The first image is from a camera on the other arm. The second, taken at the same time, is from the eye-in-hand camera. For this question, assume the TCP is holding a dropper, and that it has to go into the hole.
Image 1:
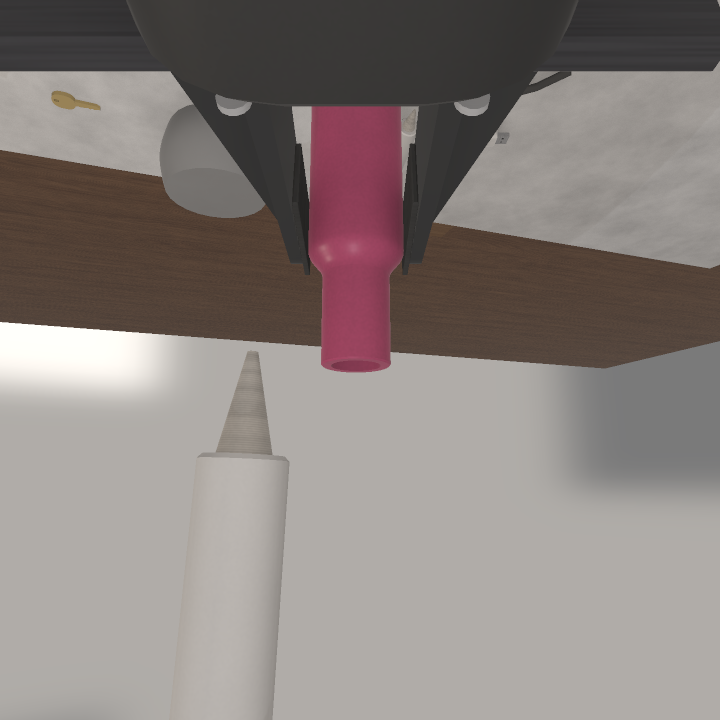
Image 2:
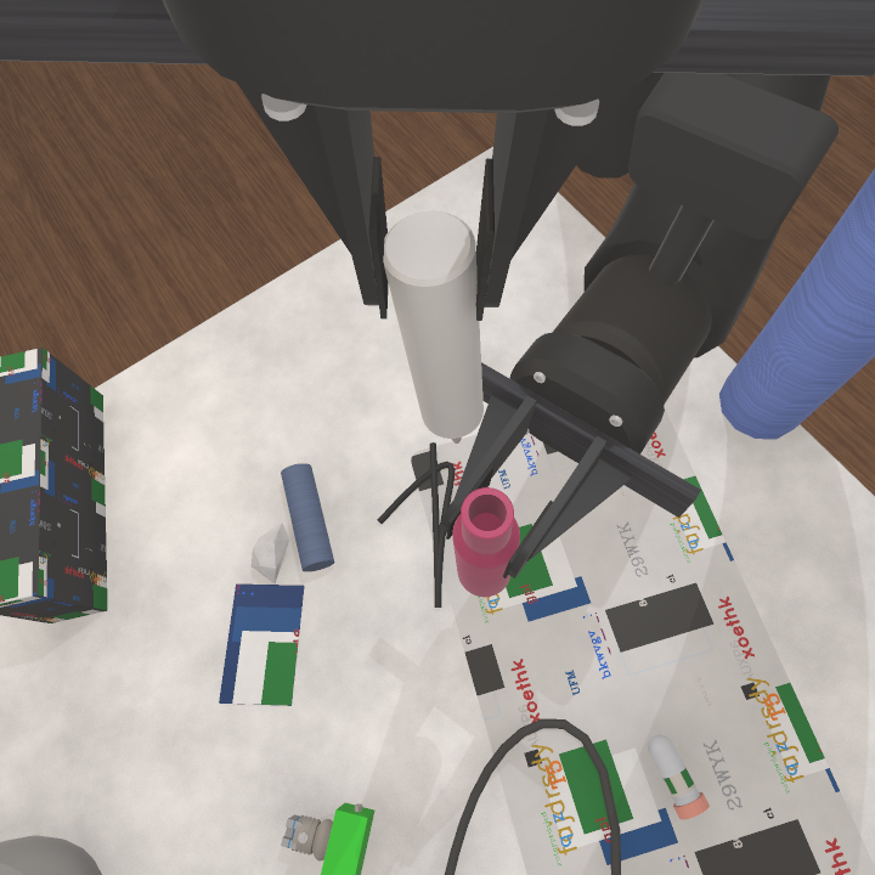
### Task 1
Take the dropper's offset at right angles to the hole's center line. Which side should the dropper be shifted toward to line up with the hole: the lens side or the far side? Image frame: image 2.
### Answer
the lens side
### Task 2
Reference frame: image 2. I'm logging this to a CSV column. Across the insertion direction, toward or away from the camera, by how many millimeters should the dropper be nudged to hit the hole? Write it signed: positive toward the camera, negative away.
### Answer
26
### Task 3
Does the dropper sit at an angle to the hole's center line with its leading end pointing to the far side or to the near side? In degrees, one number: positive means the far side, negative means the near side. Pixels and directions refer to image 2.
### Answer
-1
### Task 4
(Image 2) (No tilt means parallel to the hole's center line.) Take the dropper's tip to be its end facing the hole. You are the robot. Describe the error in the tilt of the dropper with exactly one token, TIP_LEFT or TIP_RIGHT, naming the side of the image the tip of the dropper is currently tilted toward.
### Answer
TIP_RIGHT
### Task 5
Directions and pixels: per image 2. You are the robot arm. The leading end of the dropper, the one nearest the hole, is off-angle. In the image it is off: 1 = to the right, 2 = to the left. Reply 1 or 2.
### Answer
1
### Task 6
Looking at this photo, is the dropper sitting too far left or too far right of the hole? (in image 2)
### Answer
It's sitting too far left.
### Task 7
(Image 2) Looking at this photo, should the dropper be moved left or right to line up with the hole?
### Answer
It should be moved right.
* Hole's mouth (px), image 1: (355, 365)
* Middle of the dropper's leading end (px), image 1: (252, 352)
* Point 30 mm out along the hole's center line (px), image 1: (355, 489)
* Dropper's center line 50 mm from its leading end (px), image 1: (232, 594)
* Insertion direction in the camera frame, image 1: [0.00, -0.98, 0.22]
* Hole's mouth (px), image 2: (487, 512)
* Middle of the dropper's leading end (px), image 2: (456, 440)
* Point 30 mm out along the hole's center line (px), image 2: (489, 483)
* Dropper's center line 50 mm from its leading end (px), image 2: (446, 367)
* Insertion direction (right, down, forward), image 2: [0.06, 0.38, 0.92]
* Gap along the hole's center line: 0 mm
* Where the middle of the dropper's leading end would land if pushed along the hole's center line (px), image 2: (456, 440)
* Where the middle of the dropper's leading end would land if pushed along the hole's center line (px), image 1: (252, 351)
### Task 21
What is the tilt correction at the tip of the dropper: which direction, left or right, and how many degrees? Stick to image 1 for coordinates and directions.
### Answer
Left, 2°
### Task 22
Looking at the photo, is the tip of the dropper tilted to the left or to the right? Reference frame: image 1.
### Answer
To the right.
